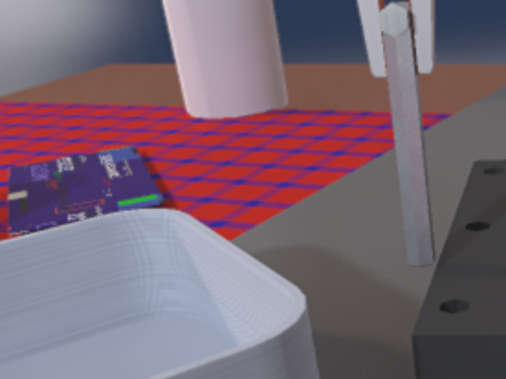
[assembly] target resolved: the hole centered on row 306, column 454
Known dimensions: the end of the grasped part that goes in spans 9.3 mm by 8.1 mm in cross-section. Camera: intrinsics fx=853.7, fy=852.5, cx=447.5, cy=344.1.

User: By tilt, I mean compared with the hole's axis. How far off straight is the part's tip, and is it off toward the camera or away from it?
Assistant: 7°, toward the camera
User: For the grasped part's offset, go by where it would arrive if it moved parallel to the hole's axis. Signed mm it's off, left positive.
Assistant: 8.6 mm
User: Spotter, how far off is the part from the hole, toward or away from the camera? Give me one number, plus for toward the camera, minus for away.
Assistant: -29.7 mm
